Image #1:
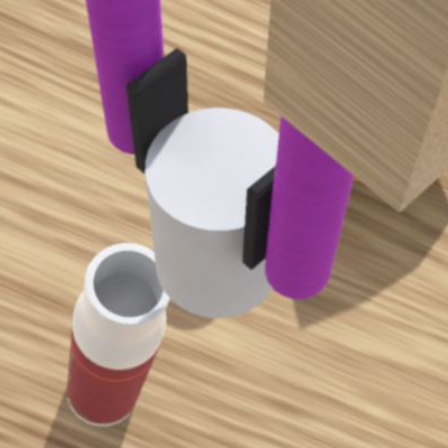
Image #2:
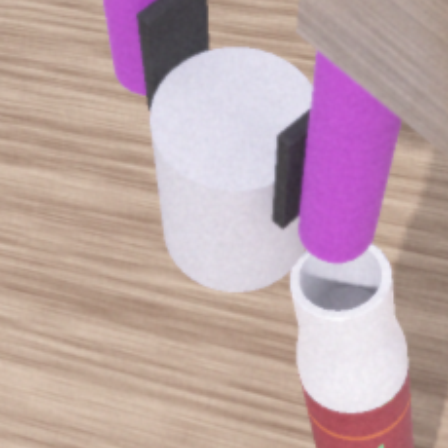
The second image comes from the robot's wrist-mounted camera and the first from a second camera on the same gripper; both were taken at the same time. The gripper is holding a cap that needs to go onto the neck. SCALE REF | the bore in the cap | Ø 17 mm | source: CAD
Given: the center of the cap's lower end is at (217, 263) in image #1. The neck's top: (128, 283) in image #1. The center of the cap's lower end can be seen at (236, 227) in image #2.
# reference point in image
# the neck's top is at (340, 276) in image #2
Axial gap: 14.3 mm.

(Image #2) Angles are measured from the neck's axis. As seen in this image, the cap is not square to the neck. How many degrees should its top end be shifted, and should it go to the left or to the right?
8 degrees, to the left
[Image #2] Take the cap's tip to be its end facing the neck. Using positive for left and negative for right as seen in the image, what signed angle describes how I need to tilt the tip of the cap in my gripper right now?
-8°
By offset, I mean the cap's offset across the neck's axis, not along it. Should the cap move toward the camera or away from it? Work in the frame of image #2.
toward
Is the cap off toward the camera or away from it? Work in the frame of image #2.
away
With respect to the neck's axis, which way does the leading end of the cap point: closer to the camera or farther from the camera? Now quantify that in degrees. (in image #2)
10° farther
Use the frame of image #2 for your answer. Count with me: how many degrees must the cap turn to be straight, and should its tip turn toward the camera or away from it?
10 degrees, toward the camera.
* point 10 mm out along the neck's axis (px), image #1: (133, 264)
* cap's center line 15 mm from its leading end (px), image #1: (218, 216)
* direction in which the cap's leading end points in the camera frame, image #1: [-0.01, 0.42, 0.91]
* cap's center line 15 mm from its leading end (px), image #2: (236, 173)
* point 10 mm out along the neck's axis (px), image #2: (334, 237)
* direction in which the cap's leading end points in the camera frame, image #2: [-0.01, 0.42, 0.91]
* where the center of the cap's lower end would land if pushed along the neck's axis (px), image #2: (250, 282)
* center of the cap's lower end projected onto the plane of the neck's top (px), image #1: (204, 289)
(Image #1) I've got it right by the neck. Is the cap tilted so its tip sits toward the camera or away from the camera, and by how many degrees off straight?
Tip toward the camera, 6°
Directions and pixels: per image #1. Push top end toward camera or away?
toward
